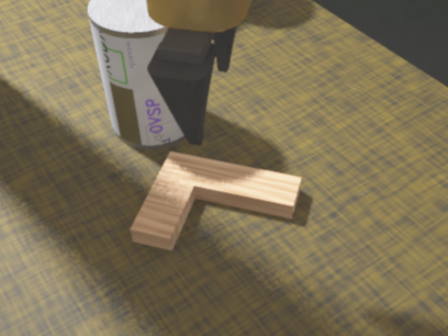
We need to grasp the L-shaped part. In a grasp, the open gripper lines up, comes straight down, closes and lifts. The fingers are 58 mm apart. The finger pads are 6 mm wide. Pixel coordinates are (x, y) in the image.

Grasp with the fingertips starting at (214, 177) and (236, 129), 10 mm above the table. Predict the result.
A finger hits the L-shaped part on the way in.
